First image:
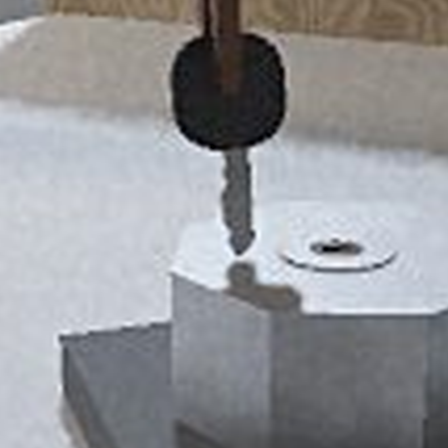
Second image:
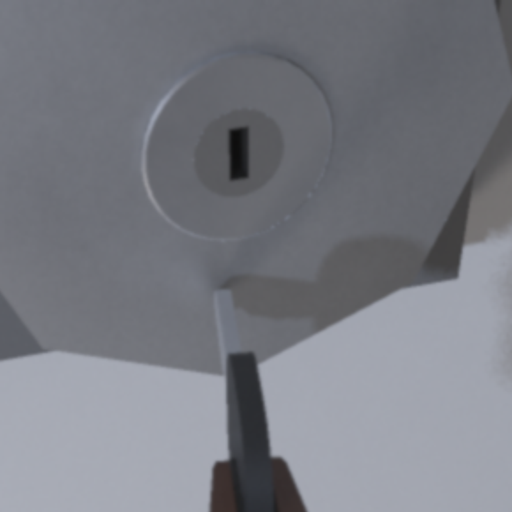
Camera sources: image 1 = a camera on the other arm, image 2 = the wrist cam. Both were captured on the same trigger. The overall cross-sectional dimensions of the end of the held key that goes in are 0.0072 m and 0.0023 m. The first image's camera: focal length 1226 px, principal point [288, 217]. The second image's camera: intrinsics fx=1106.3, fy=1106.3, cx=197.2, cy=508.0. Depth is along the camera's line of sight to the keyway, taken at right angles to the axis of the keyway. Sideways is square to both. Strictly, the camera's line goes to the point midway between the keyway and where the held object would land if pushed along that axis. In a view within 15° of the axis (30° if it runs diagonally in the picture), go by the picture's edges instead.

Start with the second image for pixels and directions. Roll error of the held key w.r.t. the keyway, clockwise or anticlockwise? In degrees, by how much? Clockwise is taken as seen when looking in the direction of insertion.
0 degrees
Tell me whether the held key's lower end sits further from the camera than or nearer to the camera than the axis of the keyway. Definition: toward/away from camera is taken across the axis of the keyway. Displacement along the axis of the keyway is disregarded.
further
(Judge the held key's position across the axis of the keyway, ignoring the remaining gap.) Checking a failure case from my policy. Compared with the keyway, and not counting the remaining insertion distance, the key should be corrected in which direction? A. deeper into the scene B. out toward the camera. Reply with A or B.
B
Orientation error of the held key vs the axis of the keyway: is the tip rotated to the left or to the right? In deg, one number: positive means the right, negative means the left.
9
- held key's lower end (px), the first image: [239, 253]
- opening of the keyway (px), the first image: [337, 248]
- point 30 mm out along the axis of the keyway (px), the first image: [340, 125]
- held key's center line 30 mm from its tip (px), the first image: [231, 125]
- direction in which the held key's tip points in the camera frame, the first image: [0.06, 0.99, 0.15]
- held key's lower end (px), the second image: [221, 298]
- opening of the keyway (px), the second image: [239, 153]
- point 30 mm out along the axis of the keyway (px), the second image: [305, 266]
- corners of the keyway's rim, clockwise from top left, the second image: [228, 129], [248, 125], [249, 177], [229, 181]
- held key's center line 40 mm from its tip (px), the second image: [250, 475]
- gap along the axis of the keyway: 0 mm
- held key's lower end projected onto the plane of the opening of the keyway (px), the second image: [221, 296]
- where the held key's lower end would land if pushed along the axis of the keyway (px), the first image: [239, 255]
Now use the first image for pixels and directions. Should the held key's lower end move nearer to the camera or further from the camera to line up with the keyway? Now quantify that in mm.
further, 6 mm
